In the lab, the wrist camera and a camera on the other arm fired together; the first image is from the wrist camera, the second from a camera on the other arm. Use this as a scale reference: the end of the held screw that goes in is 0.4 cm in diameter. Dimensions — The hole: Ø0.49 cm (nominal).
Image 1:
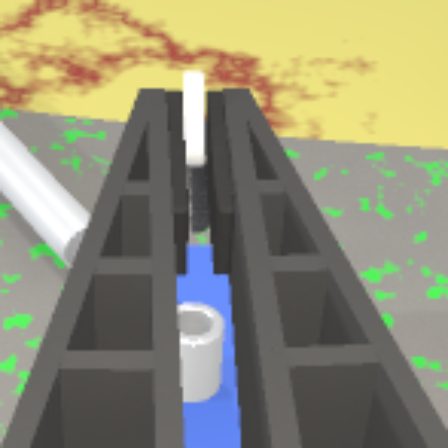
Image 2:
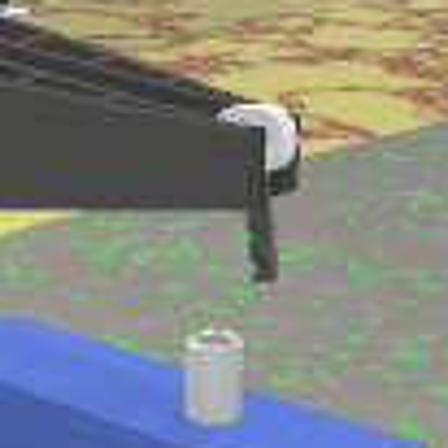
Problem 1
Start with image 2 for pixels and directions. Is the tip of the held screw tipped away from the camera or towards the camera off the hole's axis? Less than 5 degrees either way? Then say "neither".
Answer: towards

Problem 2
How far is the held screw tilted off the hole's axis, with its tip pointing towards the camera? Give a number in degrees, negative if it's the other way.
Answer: 7.8

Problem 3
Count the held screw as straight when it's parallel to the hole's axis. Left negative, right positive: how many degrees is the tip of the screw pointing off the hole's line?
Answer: 6.9°

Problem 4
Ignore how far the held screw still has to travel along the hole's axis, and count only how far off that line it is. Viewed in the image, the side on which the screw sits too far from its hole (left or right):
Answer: Right

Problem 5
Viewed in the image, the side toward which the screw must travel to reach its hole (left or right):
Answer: Left

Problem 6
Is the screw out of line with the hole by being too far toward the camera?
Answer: Yes

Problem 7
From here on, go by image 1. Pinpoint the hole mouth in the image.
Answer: (193, 321)

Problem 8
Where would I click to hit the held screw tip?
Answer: (196, 222)

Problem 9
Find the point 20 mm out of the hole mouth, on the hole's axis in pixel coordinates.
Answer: (198, 203)

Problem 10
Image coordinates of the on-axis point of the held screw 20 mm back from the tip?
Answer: (194, 114)

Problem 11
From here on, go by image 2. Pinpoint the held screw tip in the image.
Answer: (265, 280)

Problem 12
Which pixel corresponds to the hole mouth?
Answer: (215, 337)

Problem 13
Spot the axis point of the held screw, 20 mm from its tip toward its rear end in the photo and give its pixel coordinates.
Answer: (253, 132)

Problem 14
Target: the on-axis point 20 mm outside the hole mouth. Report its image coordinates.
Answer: (219, 200)

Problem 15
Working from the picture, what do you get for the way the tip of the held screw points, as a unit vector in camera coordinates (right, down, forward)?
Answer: [0.10, 0.96, 0.25]

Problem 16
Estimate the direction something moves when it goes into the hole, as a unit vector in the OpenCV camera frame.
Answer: [-0.01, 0.92, 0.39]

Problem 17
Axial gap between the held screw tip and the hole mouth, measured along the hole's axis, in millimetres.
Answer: 10 mm

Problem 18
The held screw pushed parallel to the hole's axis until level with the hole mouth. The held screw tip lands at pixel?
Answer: (261, 351)

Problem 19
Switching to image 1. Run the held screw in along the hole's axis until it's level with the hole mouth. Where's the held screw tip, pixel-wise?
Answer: (194, 280)

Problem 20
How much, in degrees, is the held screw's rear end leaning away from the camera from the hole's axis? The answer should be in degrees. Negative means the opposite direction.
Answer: -10.2

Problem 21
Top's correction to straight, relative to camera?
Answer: 10.2° away from the camera.
